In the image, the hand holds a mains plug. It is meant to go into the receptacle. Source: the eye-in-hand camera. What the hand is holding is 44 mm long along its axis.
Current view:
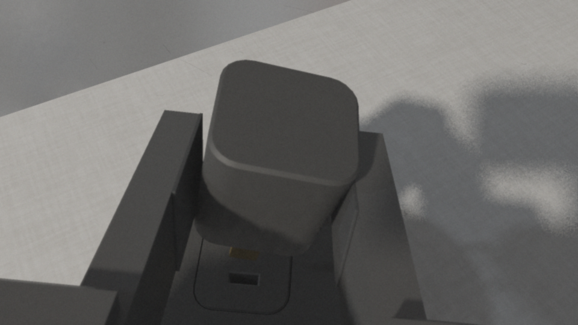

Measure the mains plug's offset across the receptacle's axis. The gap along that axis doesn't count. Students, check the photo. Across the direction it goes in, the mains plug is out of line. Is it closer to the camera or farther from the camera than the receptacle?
Farther
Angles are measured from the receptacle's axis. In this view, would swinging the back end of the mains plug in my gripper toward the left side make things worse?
No
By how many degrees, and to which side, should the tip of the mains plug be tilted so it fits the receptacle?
10° to the right
